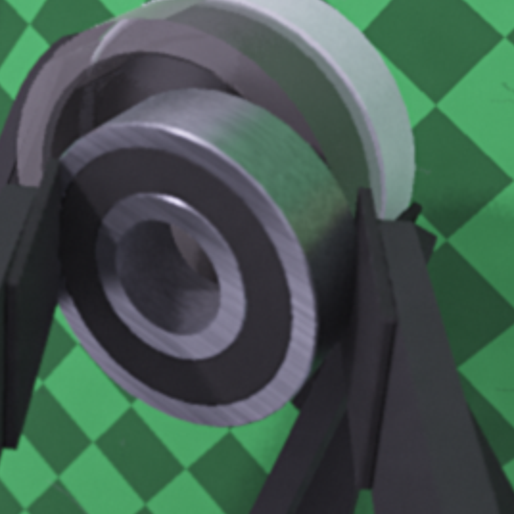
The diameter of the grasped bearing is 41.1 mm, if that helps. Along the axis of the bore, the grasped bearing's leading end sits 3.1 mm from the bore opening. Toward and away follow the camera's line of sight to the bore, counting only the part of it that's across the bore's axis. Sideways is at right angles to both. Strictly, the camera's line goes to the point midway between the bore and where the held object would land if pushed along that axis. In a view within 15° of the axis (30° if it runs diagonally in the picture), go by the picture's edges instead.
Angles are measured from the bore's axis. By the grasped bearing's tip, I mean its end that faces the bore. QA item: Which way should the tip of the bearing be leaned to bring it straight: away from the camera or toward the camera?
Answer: The tip should be leaned 2.5° away from the camera.
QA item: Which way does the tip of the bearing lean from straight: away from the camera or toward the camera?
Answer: The tip leans 2.5° toward the camera.
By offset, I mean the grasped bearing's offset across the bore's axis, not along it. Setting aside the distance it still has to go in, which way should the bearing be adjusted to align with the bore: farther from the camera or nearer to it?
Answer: Farther
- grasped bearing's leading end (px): [219, 233]
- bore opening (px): [165, 200]
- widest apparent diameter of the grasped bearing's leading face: 312 px
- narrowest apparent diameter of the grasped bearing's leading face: 232 px
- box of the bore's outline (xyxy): [47, 58, 302, 339]
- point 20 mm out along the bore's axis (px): [84, 260]
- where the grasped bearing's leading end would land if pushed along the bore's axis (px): [230, 224]
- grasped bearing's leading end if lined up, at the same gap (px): [154, 209]
